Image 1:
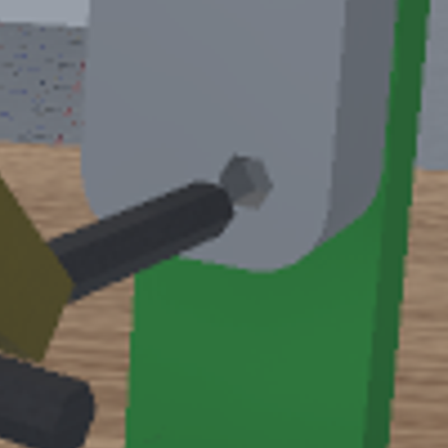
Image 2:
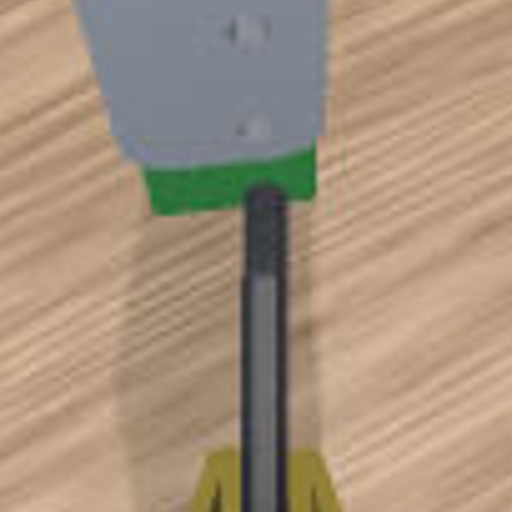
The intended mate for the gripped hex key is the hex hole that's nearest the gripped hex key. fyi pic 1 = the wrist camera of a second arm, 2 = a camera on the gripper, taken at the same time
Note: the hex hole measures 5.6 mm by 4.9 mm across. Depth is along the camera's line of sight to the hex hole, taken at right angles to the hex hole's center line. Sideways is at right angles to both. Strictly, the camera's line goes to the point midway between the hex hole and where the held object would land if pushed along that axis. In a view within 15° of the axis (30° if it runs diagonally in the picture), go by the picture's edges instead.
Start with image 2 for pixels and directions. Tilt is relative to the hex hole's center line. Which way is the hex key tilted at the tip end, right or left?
Right

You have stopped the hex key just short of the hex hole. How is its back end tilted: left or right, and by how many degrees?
Left, 6.1°
